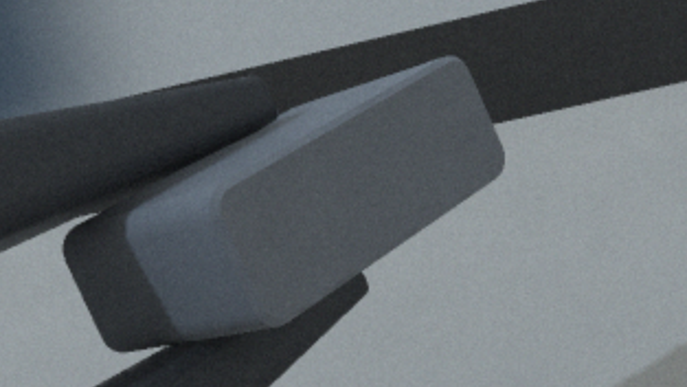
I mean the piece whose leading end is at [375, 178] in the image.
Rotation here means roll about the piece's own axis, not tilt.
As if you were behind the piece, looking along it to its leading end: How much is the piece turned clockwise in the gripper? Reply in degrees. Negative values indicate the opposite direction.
3.5
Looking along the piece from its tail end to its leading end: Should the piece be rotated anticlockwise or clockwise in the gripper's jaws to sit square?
Anticlockwise
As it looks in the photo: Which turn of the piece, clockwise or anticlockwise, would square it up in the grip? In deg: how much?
Clockwise, 3.5 degrees
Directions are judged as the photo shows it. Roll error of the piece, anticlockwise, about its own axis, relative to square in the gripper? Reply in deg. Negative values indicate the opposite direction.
3.5
